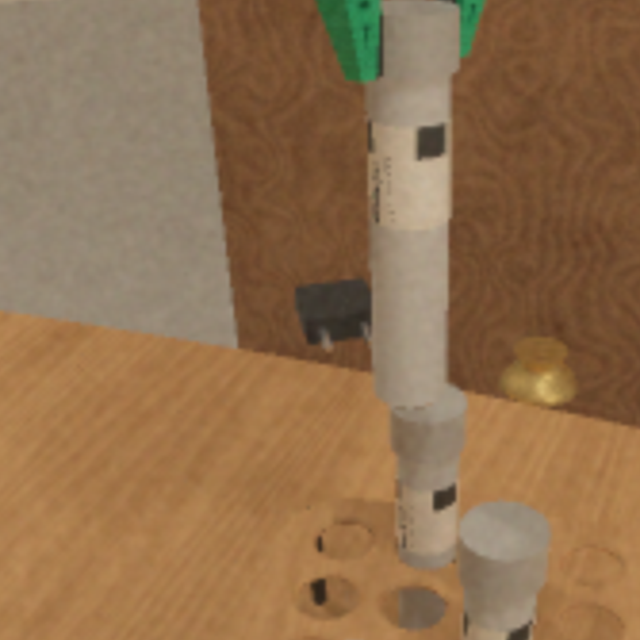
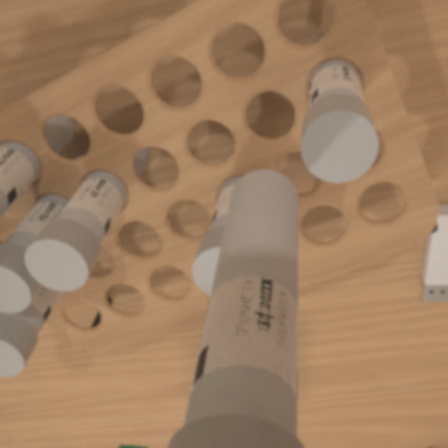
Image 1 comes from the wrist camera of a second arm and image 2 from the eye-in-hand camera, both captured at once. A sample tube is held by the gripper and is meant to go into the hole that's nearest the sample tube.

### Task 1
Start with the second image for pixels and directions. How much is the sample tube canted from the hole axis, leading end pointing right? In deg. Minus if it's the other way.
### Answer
-1
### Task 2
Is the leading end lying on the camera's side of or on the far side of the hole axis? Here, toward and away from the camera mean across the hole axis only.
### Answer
Camera's side
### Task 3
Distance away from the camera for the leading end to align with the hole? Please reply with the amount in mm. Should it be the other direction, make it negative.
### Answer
3.6
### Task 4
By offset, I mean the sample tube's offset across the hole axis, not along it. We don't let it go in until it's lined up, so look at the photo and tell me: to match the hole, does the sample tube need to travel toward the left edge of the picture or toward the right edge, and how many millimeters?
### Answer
Toward the left edge, 2.5 mm
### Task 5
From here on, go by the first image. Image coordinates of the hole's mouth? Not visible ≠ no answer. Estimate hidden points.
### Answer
(414, 604)
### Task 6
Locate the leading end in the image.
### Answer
(409, 391)
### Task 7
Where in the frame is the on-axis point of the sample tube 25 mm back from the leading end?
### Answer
(409, 295)
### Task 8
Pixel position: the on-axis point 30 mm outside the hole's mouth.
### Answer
(413, 518)
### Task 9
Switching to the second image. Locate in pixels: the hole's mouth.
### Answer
(270, 117)
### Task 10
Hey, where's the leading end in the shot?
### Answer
(264, 198)
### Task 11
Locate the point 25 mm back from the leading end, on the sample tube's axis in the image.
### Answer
(258, 254)
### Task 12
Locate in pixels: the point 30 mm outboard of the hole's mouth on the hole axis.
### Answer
(263, 152)
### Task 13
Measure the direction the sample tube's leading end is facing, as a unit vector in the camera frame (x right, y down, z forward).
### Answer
[0.05, -0.60, 0.80]
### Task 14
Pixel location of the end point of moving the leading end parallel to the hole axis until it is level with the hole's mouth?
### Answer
(279, 108)
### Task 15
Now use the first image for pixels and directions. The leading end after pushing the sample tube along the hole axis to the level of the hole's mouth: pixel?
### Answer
(411, 593)
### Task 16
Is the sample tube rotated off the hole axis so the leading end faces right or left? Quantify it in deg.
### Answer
1 degree left
